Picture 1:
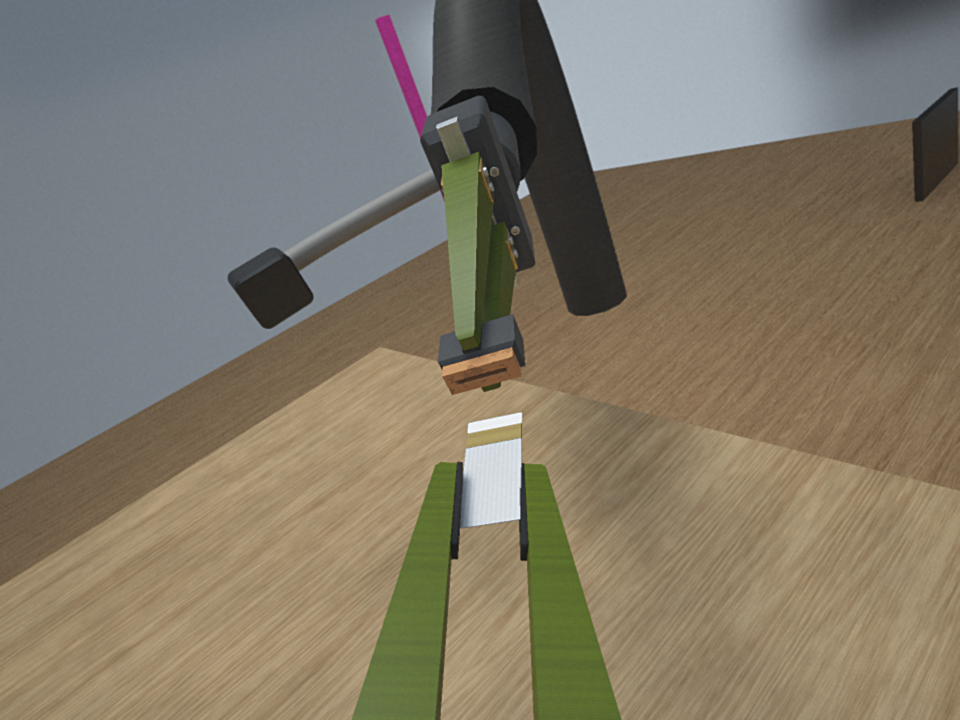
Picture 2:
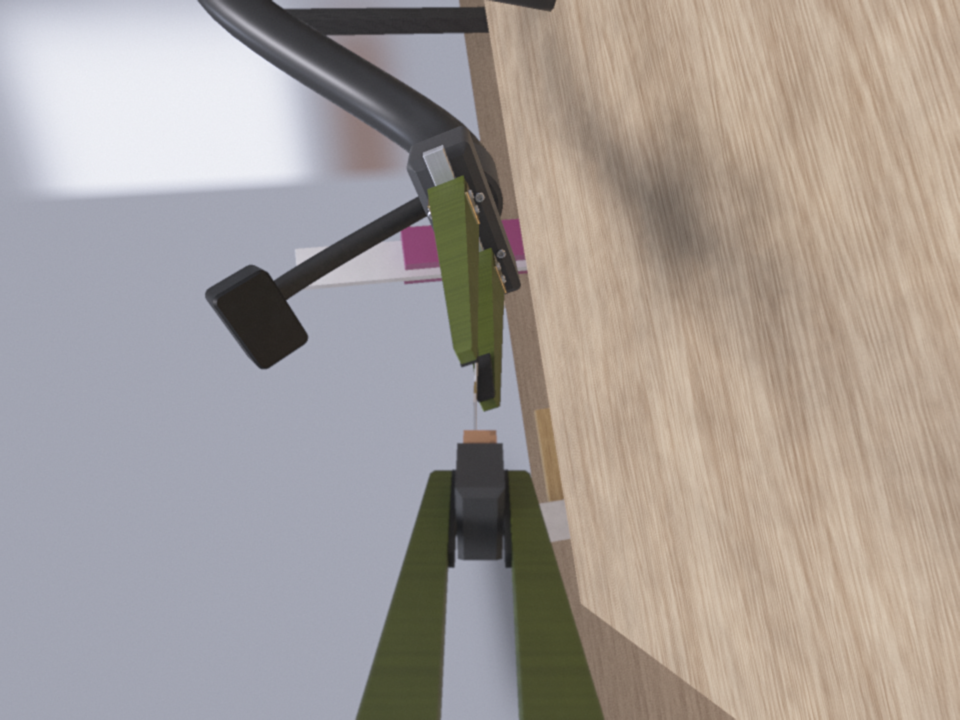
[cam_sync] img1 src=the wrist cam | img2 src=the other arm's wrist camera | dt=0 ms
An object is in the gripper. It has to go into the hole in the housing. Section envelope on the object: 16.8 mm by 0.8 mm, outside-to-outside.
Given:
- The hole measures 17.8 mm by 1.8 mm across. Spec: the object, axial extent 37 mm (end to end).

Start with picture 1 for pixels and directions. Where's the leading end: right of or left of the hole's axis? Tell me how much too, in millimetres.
4.3 mm right
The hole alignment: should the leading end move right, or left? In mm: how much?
4.3 mm left
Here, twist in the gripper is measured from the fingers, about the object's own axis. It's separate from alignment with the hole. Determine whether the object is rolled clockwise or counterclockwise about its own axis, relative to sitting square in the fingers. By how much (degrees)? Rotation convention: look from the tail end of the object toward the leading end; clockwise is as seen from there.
20° counterclockwise
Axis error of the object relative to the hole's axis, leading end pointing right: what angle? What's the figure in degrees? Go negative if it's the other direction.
+3
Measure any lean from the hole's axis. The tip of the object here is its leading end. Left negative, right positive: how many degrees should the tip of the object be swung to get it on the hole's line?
-3°
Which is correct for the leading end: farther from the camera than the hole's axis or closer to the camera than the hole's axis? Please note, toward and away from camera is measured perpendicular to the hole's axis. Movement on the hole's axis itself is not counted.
Closer
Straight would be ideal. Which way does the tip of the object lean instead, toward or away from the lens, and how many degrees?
Toward the lens, 2°
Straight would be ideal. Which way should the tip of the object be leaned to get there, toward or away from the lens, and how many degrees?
Away from the lens, 2°
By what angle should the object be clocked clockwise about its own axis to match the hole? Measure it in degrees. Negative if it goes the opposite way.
0
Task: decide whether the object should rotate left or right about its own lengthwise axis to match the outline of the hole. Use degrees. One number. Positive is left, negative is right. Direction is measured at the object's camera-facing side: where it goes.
0
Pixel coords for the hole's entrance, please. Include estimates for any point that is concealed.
(481, 376)
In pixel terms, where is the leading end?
(495, 418)
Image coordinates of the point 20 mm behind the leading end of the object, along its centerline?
(491, 471)
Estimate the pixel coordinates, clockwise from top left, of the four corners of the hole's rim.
(456, 381), (505, 367), (507, 371), (457, 385)
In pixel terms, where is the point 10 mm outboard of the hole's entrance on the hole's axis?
(481, 396)
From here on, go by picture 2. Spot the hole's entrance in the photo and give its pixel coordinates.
(479, 462)
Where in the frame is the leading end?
(474, 420)
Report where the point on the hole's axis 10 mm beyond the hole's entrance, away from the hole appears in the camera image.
(479, 438)
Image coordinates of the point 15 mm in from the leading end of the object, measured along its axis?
(475, 390)
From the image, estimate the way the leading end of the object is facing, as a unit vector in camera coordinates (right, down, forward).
[-0.01, 0.63, -0.78]
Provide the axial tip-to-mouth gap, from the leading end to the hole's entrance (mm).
24.0
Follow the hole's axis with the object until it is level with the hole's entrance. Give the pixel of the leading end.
(474, 475)
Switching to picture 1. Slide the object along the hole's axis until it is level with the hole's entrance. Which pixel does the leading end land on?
(494, 368)
